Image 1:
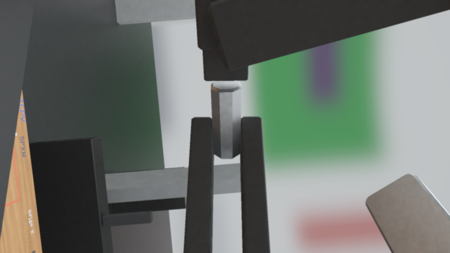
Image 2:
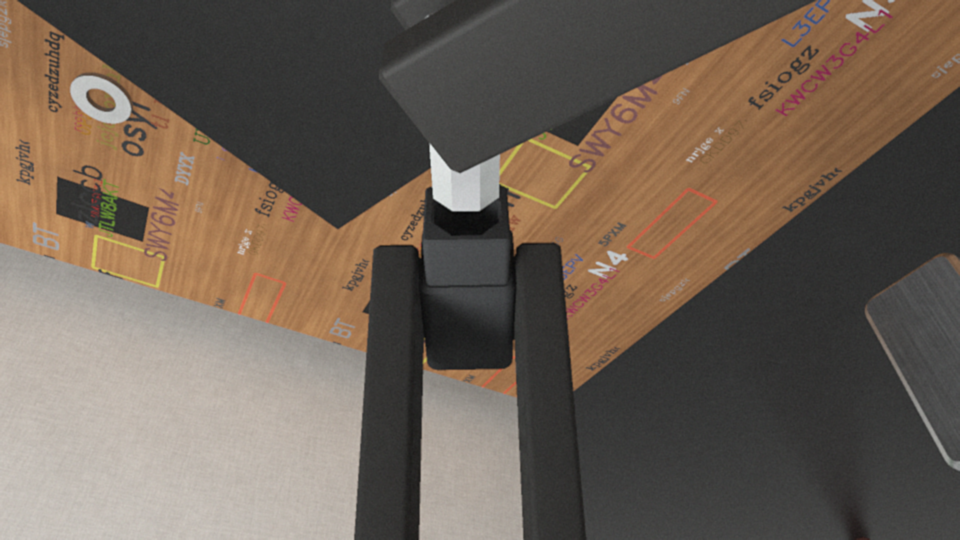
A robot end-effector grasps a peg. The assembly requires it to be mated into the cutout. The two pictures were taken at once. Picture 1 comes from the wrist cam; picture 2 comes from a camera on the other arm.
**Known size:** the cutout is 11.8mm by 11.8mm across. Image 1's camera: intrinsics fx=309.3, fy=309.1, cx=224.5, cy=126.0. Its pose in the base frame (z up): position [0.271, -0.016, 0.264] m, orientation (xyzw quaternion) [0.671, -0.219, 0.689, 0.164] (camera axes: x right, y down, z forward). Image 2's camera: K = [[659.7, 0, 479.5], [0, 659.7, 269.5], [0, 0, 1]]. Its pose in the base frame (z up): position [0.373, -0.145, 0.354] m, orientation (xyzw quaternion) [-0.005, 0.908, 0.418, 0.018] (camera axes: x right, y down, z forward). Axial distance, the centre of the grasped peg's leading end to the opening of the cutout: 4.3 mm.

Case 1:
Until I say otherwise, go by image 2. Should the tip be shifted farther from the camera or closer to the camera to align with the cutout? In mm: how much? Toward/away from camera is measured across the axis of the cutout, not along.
0 mm
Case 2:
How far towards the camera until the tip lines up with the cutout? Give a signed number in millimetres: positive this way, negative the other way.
0
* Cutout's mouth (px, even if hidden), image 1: [226, 73]
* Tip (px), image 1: [225, 83]
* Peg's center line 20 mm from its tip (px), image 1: [226, 128]
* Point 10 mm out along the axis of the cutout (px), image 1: [226, 97]
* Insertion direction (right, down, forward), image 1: [-0.01, -0.85, -0.52]
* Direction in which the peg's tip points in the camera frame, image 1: [-0.01, -0.85, -0.52]
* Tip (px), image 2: [466, 193]
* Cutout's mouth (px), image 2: [466, 211]
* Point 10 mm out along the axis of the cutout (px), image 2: [465, 167]
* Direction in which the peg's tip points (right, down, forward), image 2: [0.00, 0.69, 0.72]
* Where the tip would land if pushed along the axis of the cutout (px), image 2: [466, 211]
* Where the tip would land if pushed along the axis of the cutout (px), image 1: [225, 73]
